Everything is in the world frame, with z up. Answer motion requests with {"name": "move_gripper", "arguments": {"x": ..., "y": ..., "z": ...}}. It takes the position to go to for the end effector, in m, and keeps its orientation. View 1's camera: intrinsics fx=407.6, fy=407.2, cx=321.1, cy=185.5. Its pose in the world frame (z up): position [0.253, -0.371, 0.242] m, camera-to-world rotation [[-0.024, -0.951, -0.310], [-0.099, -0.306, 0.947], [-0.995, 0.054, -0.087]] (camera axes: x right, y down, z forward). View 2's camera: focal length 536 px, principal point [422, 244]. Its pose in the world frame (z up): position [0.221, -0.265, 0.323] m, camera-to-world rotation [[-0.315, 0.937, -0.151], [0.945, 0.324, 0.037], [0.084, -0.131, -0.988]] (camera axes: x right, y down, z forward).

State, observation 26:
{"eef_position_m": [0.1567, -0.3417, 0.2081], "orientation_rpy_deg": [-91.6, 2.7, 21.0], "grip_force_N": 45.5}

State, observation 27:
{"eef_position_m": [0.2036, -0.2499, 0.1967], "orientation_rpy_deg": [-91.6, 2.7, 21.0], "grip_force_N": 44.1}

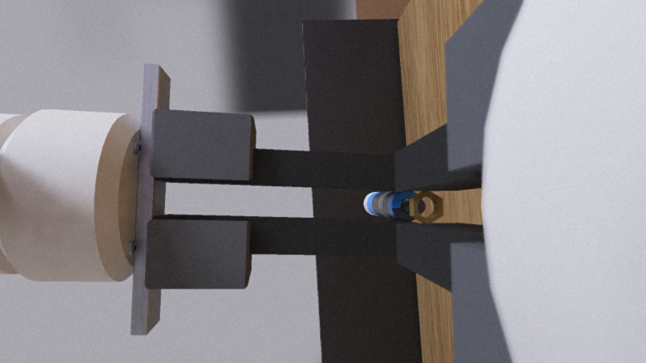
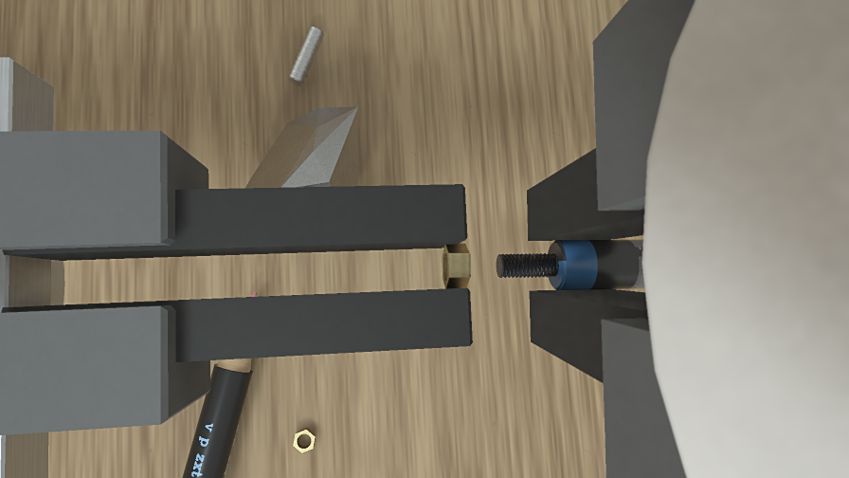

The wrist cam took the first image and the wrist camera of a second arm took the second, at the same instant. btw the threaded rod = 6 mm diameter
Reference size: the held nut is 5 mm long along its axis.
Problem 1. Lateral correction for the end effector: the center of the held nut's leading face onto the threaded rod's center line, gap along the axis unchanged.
{"name": "move_gripper", "arguments": {"x": 0.2036, "y": -0.2499, "z": 0.1964}}
